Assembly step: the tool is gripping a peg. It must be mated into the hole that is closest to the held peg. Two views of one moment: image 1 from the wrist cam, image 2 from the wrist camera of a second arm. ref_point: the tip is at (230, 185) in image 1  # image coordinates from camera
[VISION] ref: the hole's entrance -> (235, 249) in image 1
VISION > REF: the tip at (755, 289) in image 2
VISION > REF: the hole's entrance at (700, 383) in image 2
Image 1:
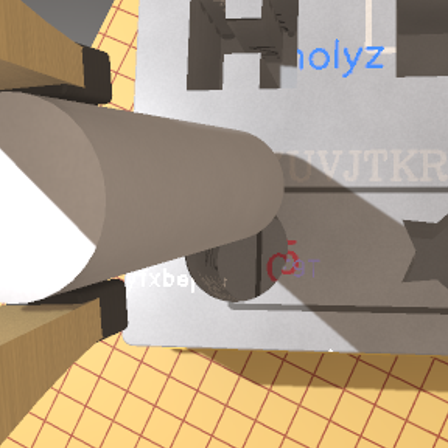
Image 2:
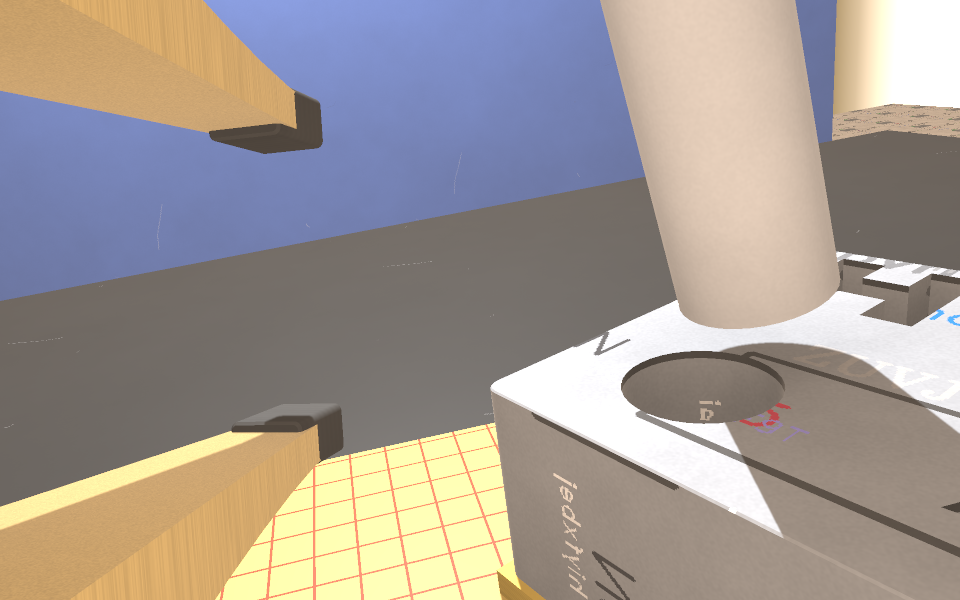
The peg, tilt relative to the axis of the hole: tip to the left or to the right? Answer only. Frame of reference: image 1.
right
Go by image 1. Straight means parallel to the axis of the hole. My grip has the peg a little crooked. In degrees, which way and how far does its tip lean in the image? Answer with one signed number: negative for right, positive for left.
-5°
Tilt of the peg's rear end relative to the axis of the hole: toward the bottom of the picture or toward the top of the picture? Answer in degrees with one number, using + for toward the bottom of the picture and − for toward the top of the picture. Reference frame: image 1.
11
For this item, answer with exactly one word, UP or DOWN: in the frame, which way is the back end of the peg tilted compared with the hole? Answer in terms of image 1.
DOWN
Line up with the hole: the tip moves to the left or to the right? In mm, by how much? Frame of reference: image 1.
left, 2 mm
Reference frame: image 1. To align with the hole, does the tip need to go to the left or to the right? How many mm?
left, 2 mm
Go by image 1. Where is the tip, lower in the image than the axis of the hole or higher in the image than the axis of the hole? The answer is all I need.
higher
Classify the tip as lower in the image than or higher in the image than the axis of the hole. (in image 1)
higher
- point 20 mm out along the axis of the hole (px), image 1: (220, 241)
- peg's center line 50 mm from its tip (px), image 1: (162, 189)
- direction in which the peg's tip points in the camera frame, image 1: [0.24, -0.06, 0.97]
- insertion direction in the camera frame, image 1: [0.16, 0.14, 0.98]
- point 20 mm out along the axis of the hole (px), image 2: (697, 289)
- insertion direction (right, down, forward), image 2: [0.13, 0.93, 0.34]
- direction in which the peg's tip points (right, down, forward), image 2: [0.32, 0.87, 0.37]
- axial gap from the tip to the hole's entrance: 15 mm
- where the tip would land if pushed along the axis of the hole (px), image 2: (755, 357)
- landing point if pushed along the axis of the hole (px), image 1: (241, 194)
